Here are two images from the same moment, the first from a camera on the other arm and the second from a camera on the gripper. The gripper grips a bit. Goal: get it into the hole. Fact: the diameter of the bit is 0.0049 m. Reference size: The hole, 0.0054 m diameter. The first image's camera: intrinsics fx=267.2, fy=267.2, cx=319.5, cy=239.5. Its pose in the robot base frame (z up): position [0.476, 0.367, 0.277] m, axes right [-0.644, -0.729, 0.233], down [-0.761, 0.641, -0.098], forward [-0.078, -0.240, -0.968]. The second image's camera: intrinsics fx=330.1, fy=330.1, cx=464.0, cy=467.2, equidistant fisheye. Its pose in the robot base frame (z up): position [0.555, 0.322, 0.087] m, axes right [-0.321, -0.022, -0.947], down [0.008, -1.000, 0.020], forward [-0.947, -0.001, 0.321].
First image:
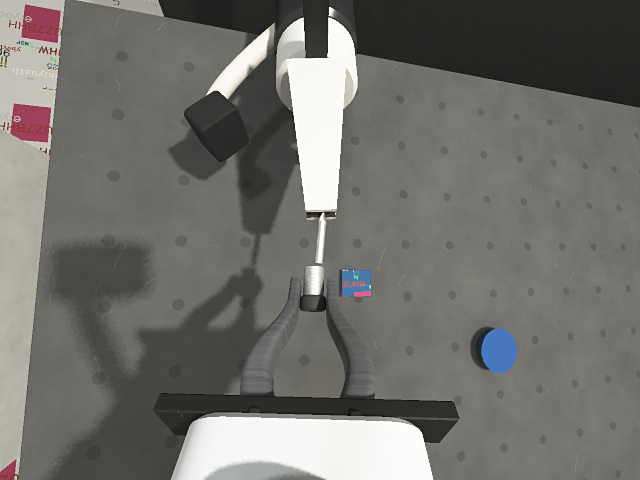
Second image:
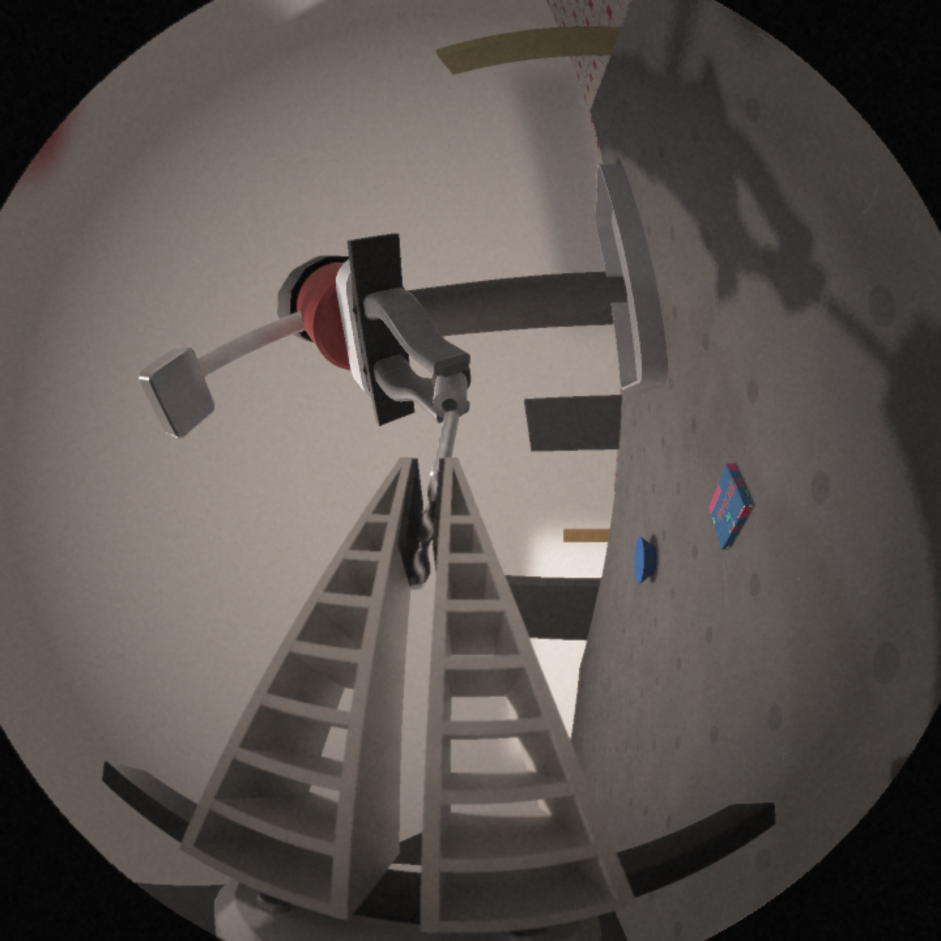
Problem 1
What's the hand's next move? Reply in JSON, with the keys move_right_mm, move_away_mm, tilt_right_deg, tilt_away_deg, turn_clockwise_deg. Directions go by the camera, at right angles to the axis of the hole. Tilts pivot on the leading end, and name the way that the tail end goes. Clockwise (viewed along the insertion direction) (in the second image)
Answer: {"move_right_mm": -1.0, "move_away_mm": -2.4, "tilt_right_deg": 6, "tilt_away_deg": -4, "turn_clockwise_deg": 0}
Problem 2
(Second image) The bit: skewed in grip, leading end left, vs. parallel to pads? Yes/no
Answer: no
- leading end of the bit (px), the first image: (318, 264)
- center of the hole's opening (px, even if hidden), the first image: (314, 268)
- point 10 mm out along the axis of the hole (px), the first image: (314, 251)
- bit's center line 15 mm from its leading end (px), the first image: (320, 239)
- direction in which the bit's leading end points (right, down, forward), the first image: [-0.09, 0.97, -0.21]
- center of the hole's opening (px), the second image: (449, 405)
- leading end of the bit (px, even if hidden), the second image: (452, 415)
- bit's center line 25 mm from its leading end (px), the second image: (439, 472)
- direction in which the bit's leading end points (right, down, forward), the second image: [0.11, -0.74, 0.66]
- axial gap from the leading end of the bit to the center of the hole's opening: 2.5 mm
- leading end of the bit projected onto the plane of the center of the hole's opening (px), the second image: (452, 411)
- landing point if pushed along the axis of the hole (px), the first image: (318, 268)
